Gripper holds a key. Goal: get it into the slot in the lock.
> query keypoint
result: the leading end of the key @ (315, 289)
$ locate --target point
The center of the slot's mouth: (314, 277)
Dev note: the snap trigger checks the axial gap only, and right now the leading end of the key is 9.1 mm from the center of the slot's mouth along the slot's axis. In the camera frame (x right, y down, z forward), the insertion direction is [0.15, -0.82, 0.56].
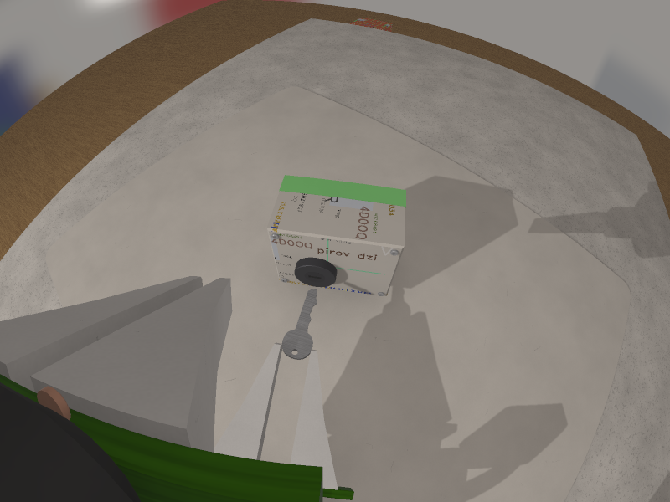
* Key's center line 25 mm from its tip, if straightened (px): (308, 322)
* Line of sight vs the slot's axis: 61.4°
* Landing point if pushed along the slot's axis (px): (317, 278)
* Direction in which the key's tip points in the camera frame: [0.24, -0.78, 0.58]
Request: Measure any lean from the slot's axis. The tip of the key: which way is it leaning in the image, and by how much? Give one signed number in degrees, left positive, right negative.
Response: -6.0°
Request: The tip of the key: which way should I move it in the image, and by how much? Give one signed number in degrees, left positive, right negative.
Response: 6.0°
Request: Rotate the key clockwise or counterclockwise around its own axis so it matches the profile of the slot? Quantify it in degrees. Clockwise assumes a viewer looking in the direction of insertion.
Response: Unclear from this view: probably between 18.0° clockwise and 19.0° counterclockwise. A closer look or another angle would help.
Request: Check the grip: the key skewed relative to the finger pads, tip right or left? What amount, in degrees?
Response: 5.9° right
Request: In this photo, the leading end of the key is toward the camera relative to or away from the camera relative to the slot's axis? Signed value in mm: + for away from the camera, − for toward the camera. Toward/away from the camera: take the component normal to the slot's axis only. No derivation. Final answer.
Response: 1.1
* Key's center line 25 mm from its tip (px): (305, 320)
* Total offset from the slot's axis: 2.4 mm
